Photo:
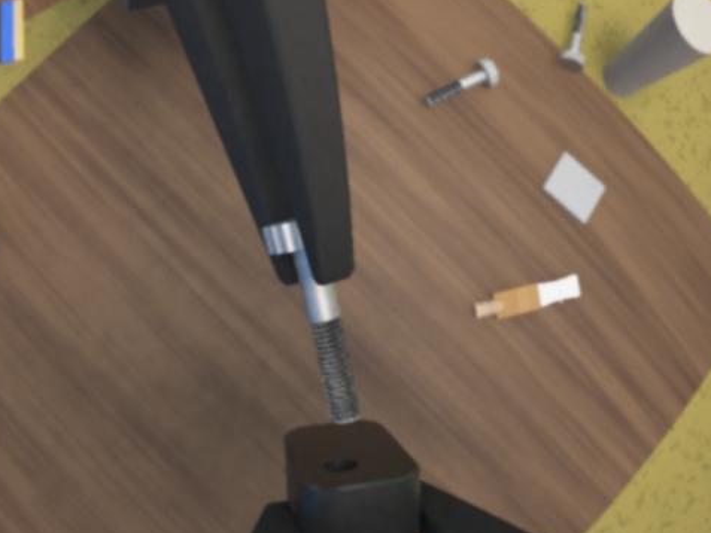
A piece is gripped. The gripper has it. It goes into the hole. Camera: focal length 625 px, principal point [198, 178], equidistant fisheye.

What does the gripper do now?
Swing the piece's tail end 9° to the right and 3° away from the viewer, pivoting on its tip. Shift the piece 1.0 mm to the left and 0.6 mm away from the viewer. Then slide it straight in.
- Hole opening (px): [341, 465]
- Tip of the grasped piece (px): [346, 417]
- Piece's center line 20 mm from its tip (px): [319, 293]
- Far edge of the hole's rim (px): [341, 459]
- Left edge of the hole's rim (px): [323, 466]
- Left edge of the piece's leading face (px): [330, 420]
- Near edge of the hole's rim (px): [341, 471]
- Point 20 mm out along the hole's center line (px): [336, 342]
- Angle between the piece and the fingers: 4°
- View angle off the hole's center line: 68°
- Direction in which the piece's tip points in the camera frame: [0.24, 0.97, -0.06]
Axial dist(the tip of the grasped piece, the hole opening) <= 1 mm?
No
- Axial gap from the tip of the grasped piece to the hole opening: 8.2 mm
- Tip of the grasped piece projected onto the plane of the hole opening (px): [347, 466]
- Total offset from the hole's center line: 1.2 mm
